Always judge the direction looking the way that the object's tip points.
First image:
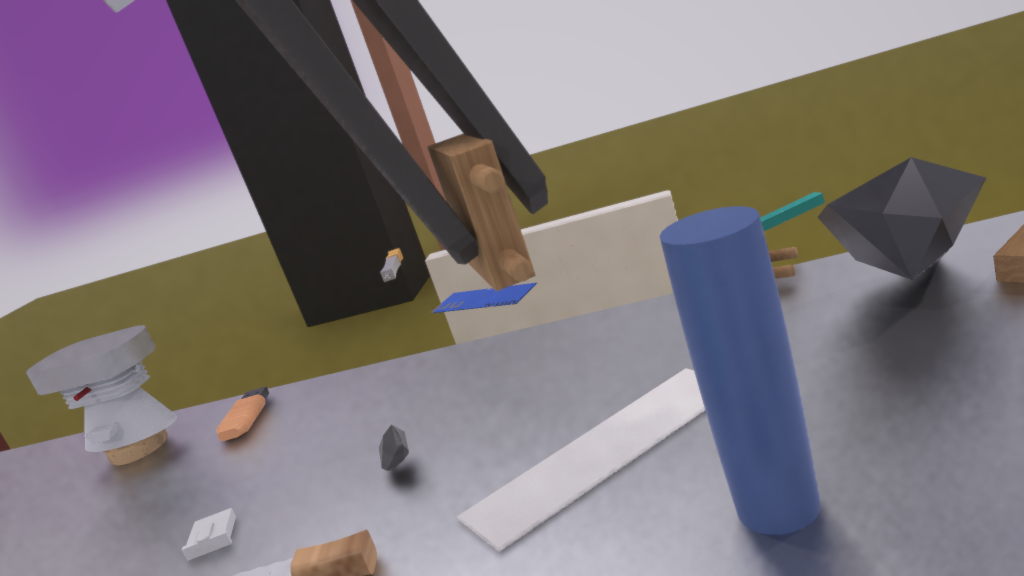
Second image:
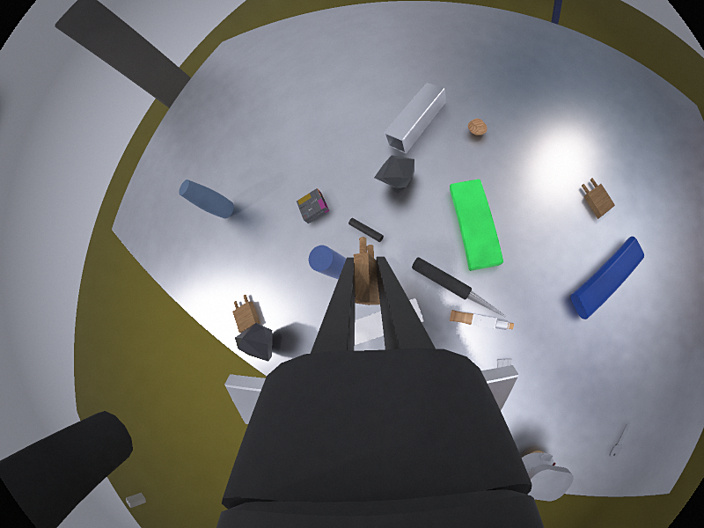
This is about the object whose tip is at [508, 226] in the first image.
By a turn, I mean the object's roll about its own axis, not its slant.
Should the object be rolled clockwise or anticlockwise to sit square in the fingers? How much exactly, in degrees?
16.0° clockwise
